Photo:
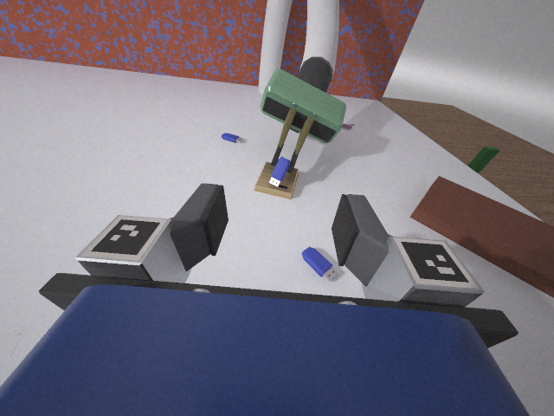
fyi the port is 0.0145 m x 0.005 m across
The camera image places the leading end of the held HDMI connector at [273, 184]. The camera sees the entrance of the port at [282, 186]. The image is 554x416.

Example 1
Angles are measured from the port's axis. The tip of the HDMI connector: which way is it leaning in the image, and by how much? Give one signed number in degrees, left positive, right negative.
16°

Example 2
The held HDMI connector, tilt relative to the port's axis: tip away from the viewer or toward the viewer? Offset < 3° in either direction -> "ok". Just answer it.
Toward

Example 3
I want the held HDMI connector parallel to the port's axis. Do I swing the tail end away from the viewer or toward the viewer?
Toward

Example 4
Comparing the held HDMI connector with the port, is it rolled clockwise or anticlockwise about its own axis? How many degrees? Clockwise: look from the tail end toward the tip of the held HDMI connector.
Can't tell exactly from this view: probably between 42° clockwise and 8° clockwise. A closer look or another angle would help.

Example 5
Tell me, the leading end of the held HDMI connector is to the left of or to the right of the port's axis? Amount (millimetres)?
12.7 mm left

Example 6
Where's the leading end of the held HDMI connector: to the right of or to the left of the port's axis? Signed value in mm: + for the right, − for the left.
-12.7
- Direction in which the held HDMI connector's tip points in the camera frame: [-0.41, 0.88, 0.26]
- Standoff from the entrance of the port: 2.1 mm
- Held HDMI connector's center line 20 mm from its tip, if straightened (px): [275, 173]
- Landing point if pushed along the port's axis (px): [273, 186]
